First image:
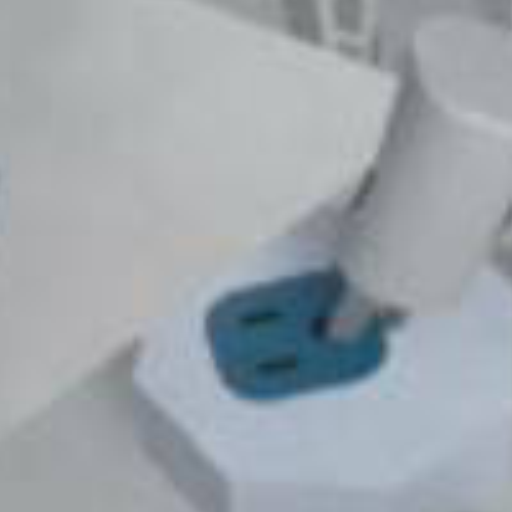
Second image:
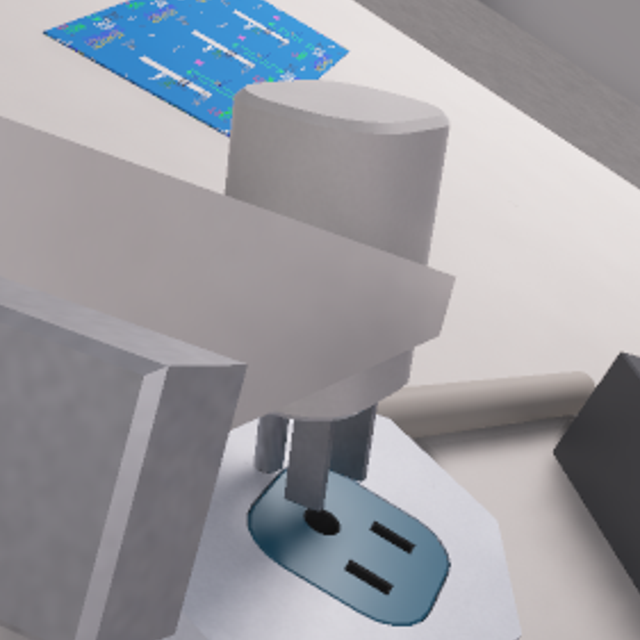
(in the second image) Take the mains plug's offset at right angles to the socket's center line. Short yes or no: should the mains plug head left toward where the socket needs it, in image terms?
No
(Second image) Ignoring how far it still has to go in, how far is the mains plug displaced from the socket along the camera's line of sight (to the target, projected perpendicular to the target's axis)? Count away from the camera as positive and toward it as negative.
+3.1 mm
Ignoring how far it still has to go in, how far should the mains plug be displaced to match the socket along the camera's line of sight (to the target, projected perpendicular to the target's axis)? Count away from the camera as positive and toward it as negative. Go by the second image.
-3.1 mm
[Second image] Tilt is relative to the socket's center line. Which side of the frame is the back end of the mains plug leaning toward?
Left
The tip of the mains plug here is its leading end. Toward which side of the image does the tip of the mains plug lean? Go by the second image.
Right
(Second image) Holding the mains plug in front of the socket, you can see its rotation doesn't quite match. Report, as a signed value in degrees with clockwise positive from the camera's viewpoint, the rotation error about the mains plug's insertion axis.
+13 degrees
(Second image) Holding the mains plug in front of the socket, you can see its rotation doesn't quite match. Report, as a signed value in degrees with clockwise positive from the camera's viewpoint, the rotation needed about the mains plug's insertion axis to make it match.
-13 degrees
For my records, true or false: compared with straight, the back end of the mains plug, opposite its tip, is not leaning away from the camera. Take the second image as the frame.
False
